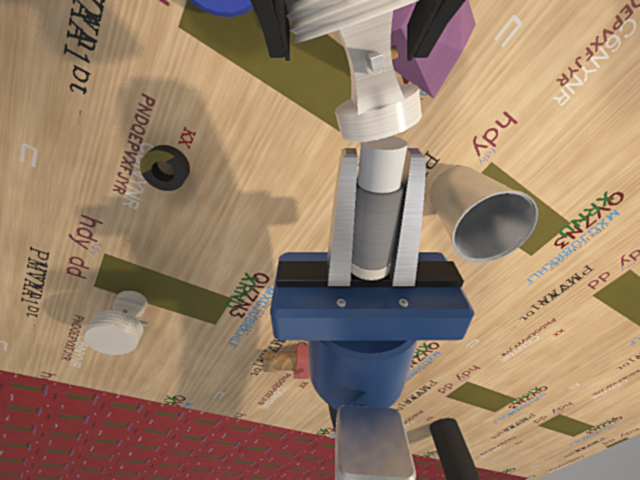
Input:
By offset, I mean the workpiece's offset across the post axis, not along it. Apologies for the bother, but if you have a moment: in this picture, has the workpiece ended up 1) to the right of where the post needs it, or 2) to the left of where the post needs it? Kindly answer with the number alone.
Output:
2

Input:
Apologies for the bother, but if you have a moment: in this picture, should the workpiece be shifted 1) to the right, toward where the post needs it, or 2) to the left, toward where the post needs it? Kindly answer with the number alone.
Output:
1

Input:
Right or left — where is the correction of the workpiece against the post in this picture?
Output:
Right

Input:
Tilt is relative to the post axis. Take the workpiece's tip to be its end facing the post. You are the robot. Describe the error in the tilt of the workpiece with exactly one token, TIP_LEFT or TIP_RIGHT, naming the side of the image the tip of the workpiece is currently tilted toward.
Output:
TIP_RIGHT

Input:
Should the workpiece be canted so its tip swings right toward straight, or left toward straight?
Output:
Left

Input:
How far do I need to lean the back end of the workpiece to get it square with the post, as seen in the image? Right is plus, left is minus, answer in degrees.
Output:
17°

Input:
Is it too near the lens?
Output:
Yes
